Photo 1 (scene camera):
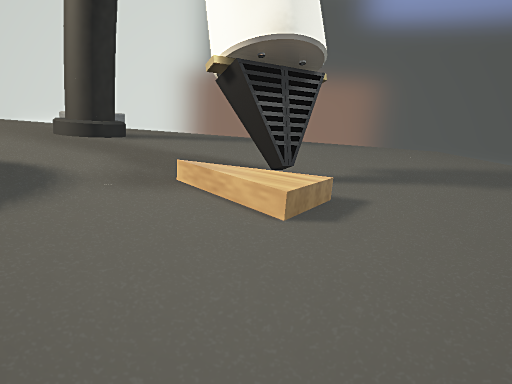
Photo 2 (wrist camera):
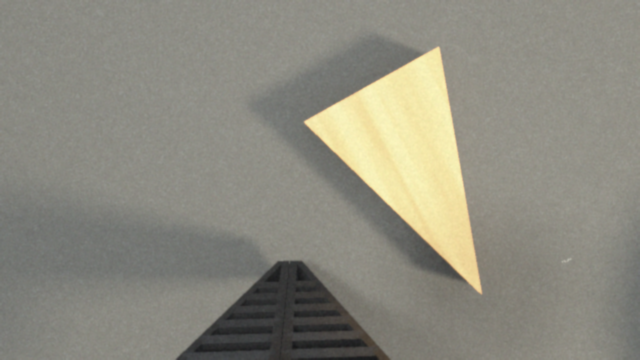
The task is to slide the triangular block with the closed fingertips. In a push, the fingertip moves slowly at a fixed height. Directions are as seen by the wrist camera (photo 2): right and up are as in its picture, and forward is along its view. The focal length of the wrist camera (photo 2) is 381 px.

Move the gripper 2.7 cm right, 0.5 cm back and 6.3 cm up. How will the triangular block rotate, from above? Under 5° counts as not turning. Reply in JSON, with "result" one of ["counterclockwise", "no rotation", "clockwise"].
{"result": "clockwise"}

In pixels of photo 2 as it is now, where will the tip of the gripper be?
(362, 108)

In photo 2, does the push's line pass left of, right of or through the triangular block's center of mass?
Left of it
